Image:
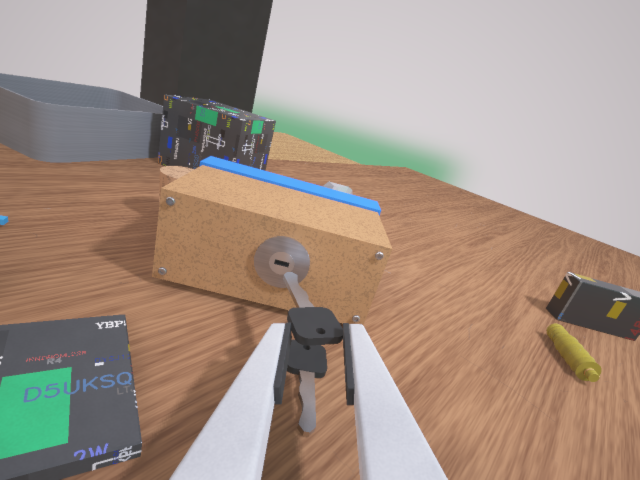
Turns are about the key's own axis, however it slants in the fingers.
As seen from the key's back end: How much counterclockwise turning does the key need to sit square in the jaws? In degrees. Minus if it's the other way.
14
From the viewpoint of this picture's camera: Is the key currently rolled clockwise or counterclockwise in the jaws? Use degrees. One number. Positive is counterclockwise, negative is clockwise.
-14
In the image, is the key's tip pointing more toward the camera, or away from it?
Away
